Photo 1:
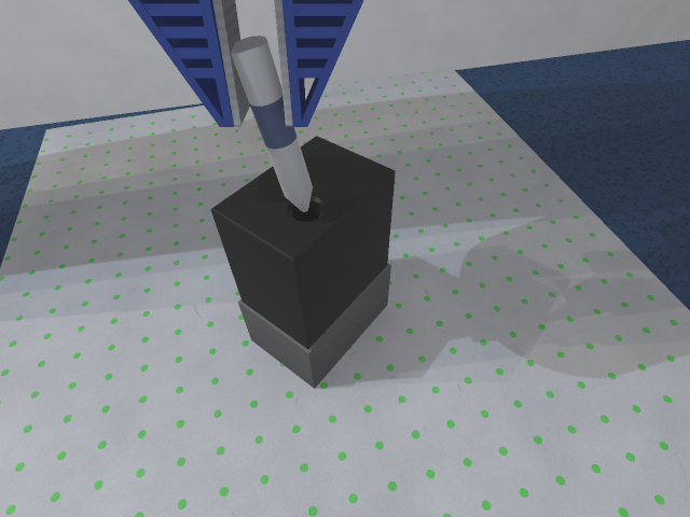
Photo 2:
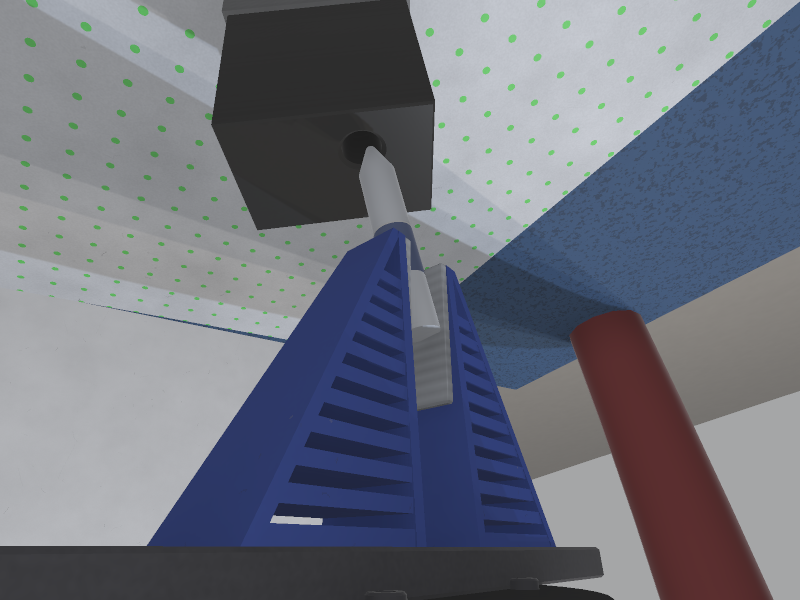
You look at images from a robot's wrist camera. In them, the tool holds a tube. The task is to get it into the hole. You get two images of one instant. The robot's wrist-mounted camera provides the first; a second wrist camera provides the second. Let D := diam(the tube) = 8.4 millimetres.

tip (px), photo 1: [304, 209]
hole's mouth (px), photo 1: [306, 208]
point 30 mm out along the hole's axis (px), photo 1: [295, 119]
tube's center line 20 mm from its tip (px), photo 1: [285, 153]
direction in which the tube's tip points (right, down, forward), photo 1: [0.19, 0.66, 0.73]
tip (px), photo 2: [370, 149]
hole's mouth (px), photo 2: [362, 150]
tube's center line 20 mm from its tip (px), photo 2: [388, 216]
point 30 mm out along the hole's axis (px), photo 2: [374, 245]
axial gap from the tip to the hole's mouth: 1.7 mm
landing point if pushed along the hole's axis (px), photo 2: [369, 144]
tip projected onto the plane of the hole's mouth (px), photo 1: [305, 213]

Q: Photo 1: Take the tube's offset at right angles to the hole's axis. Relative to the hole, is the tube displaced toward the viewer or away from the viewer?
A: Toward the viewer

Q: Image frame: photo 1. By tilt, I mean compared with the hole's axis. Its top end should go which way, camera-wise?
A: Toward the camera.

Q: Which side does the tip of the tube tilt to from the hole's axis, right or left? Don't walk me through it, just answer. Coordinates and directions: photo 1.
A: right

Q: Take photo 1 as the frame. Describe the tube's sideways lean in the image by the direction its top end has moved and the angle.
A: Left, 9°
